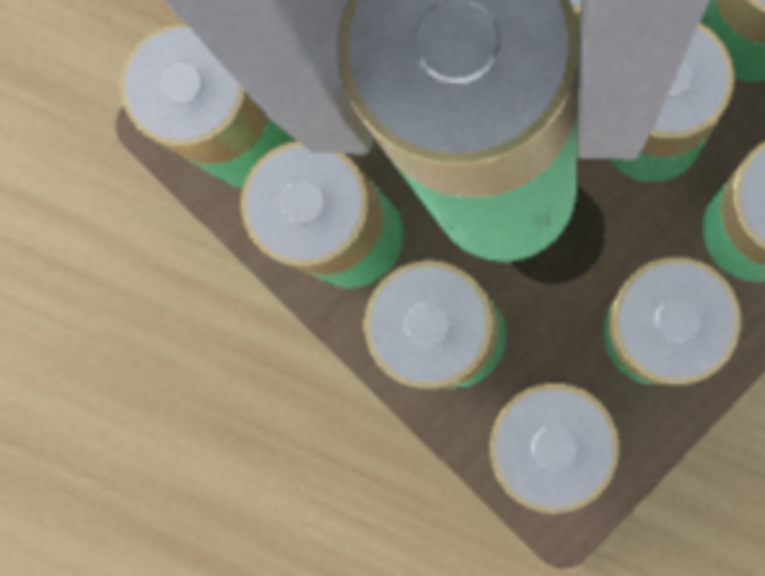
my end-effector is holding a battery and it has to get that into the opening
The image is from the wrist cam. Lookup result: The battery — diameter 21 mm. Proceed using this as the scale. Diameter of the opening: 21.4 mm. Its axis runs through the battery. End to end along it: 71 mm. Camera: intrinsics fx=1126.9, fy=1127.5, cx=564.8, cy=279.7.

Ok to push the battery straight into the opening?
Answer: No. Move the battery 6.6 mm to the right and 2.2 mm toward the top of the picture. Then slide it straight in.
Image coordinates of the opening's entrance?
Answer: [553, 231]
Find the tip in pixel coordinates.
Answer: [504, 190]
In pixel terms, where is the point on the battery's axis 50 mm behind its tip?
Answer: [476, 103]
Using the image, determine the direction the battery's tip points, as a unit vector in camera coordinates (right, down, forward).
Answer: [0.00, 0.10, 1.00]
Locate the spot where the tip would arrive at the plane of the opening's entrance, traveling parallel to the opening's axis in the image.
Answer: [520, 242]
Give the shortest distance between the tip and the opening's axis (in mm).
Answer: 7.0 mm
